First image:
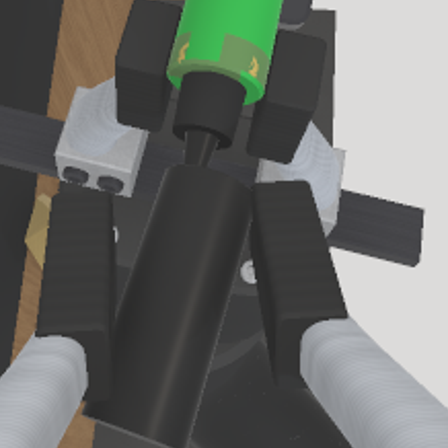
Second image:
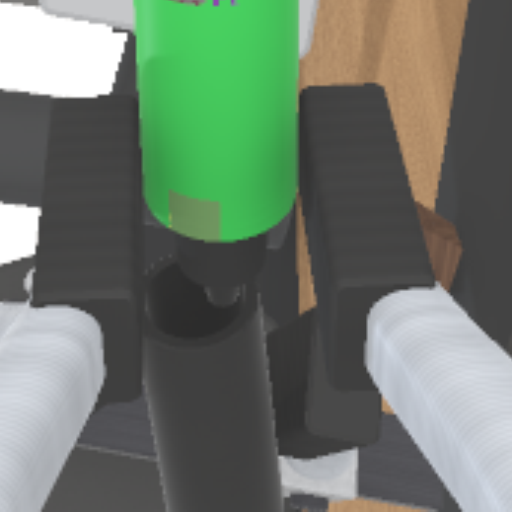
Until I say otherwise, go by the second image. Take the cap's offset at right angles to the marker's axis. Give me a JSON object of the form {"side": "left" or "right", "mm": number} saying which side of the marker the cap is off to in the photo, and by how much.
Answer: {"side": "left", "mm": 3.1}
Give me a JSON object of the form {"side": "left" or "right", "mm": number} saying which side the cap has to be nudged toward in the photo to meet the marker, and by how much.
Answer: {"side": "right", "mm": 3.1}
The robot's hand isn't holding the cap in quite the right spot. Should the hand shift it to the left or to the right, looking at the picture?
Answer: It should shift it to the right.
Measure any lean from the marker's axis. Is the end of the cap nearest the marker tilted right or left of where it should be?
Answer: left
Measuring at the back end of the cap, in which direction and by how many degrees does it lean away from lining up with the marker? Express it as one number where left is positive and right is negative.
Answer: -5°
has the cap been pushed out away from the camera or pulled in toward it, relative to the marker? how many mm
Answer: pushed out away from the camera, 1.4 mm
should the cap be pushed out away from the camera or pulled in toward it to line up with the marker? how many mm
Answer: pulled in toward the camera, 1.4 mm
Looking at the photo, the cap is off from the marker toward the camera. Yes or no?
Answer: No
